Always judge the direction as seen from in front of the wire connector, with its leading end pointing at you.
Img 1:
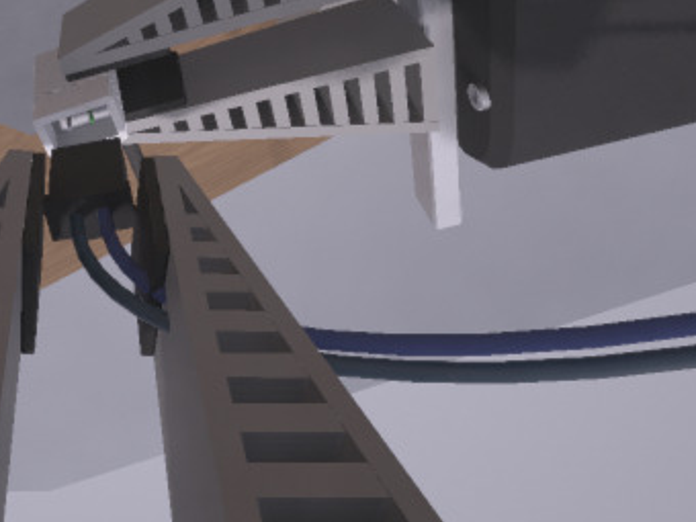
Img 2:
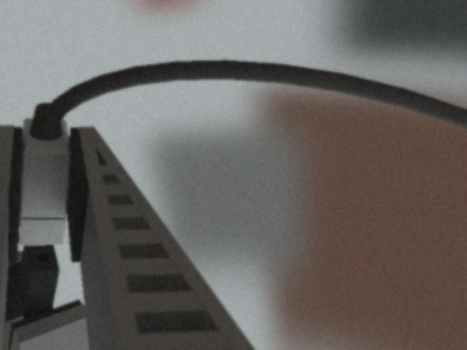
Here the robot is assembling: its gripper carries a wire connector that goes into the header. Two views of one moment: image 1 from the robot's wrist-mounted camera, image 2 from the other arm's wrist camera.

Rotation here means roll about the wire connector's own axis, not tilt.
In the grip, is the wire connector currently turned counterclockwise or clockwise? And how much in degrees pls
clockwise, 15°
